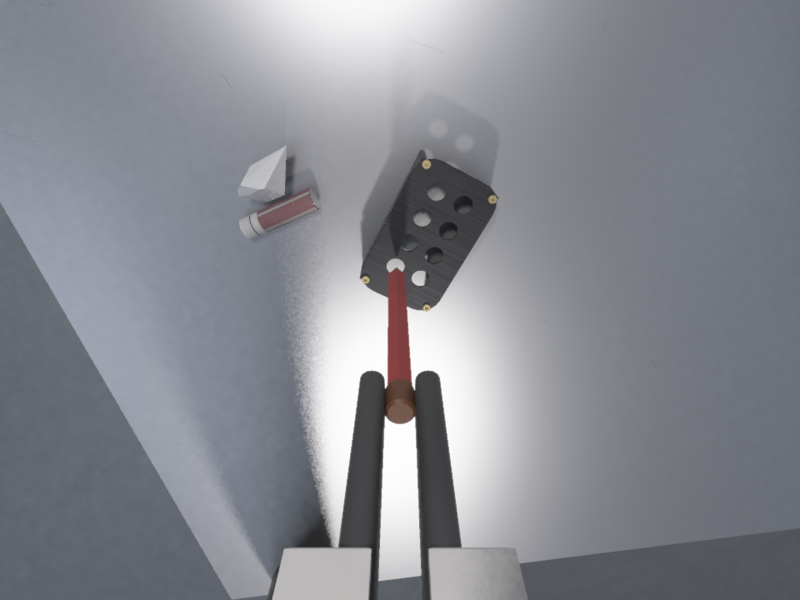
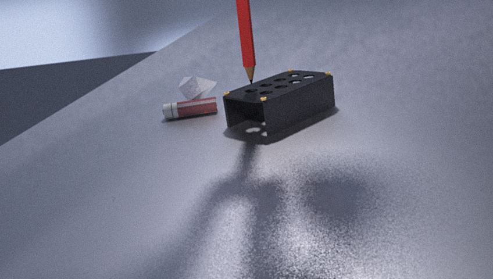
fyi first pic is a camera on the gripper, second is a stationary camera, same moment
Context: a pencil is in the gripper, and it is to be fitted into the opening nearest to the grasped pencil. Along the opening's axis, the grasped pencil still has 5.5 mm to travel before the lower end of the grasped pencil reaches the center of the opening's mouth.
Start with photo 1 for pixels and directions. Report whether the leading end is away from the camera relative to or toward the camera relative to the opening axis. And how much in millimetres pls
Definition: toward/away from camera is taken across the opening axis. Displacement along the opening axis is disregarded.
toward, 1.6 mm
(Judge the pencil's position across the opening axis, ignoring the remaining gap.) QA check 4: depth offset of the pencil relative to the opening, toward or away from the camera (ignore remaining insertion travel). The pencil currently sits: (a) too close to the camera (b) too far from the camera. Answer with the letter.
a
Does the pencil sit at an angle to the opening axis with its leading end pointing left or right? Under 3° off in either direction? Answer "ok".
ok
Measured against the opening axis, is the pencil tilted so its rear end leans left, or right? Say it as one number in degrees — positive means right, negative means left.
1
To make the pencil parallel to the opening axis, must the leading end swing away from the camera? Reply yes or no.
no
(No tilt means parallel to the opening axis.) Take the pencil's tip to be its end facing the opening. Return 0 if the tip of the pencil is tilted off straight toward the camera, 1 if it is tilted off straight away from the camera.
1
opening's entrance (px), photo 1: (395, 267)
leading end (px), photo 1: (396, 268)
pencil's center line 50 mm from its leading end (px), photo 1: (397, 303)
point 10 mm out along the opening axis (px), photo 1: (395, 273)
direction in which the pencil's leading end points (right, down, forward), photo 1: [-0.02, -0.42, 0.91]
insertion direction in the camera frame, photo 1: [0.00, -0.45, 0.89]
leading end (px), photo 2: (251, 83)
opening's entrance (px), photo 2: (251, 90)
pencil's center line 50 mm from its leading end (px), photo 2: (244, 22)
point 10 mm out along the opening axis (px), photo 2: (249, 78)
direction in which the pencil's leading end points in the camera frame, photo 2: [0.11, 0.95, 0.31]
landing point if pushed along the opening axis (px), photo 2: (252, 90)
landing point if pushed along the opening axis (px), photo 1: (396, 264)
